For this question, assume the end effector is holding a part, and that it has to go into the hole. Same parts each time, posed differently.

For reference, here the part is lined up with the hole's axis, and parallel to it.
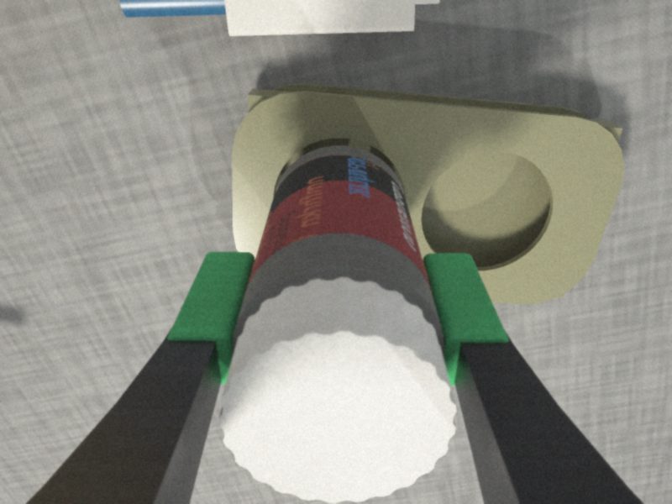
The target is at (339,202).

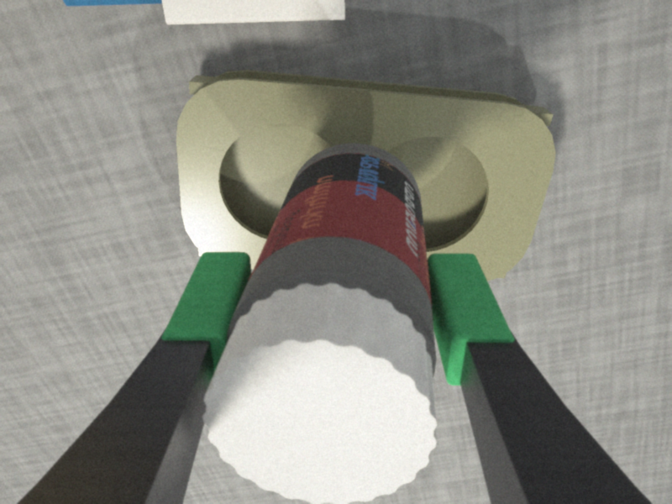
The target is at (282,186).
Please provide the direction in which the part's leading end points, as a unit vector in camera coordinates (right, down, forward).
[0.09, -0.51, 0.86]

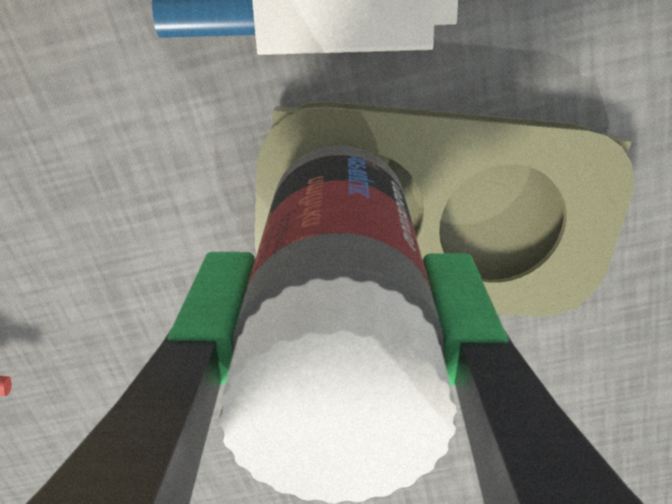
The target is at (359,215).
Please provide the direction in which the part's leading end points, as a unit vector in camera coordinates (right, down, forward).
[0.00, -0.49, 0.87]

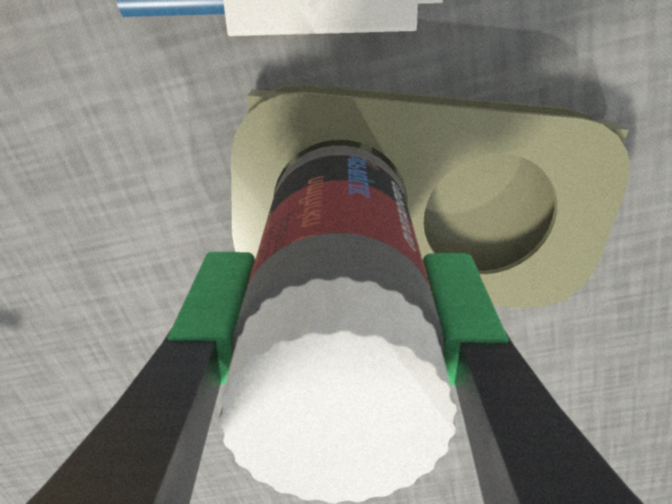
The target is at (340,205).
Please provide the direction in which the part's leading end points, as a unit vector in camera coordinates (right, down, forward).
[0.00, -0.49, 0.87]

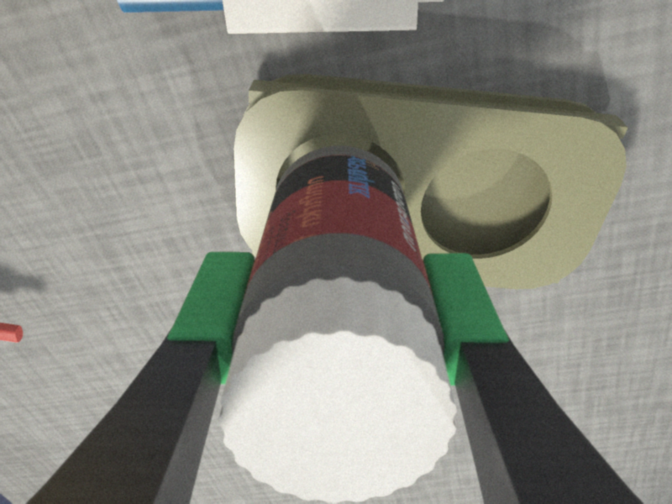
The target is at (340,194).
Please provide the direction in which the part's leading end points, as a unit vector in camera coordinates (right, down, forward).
[0.00, -0.49, 0.87]

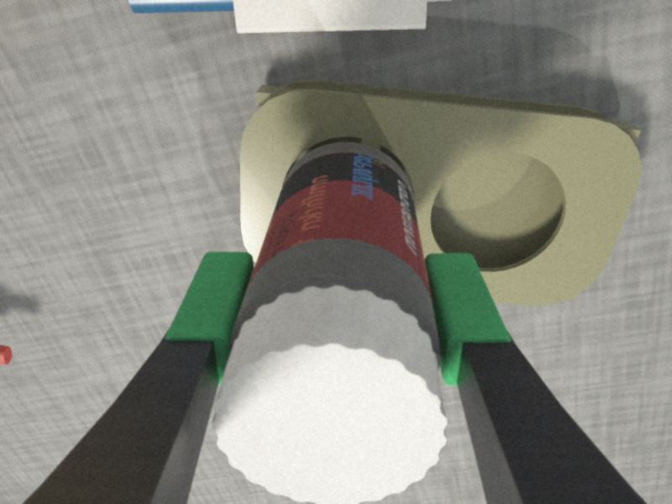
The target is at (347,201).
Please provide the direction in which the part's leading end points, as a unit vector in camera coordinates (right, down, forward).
[0.04, -0.52, 0.86]
